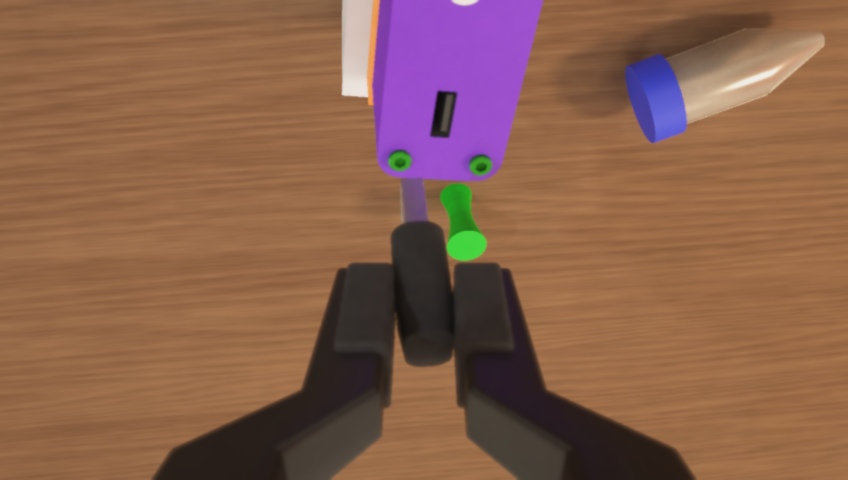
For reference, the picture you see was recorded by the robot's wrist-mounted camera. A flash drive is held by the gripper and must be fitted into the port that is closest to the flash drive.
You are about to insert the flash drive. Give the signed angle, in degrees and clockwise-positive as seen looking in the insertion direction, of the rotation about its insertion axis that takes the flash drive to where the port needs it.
+8°
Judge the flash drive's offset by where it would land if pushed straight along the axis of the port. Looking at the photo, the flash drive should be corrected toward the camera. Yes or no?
Yes
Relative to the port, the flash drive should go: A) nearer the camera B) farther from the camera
A
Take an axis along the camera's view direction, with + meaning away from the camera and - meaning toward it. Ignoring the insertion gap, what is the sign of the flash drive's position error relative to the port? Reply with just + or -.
+
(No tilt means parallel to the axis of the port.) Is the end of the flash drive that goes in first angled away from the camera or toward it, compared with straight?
toward
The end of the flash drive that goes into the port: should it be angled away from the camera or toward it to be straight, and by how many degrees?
Away from the camera, 9°
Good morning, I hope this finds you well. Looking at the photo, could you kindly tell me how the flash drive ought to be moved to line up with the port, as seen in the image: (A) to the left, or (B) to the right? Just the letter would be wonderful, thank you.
B
